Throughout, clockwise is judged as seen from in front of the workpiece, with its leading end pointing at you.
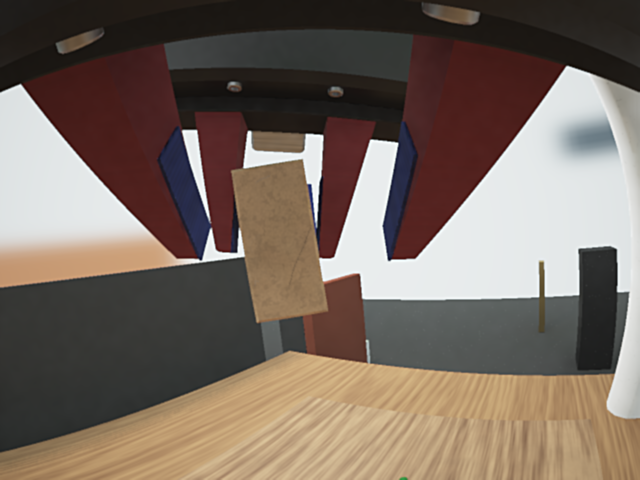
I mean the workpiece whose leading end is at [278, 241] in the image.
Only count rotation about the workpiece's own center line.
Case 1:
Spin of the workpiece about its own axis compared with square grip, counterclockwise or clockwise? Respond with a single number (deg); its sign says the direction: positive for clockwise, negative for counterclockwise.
-13
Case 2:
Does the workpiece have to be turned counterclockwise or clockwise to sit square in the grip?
clockwise
